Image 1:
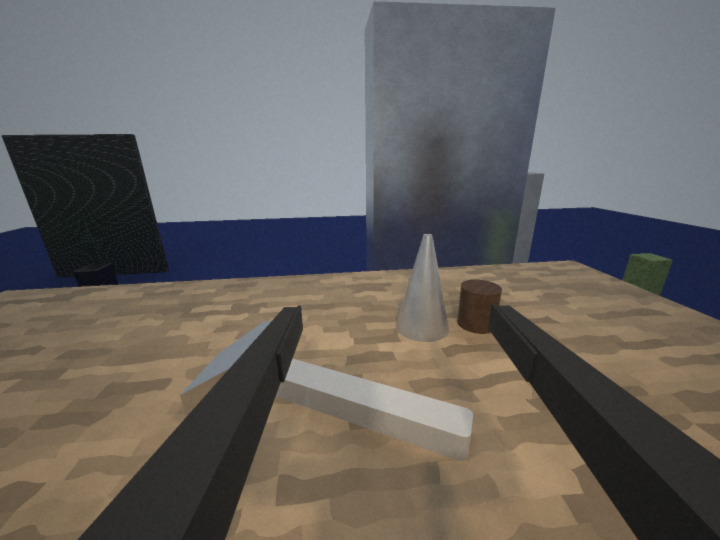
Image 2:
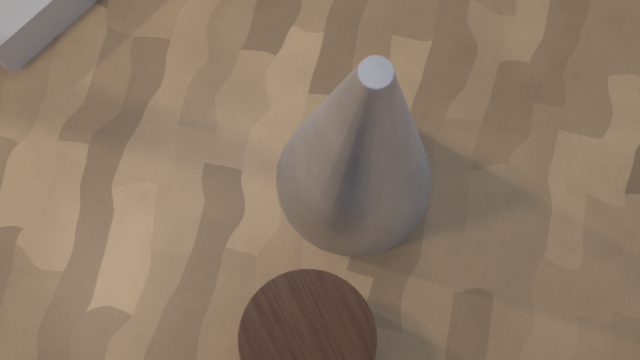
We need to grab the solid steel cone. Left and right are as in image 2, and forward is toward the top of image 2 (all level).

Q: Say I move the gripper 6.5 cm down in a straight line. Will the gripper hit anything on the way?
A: No
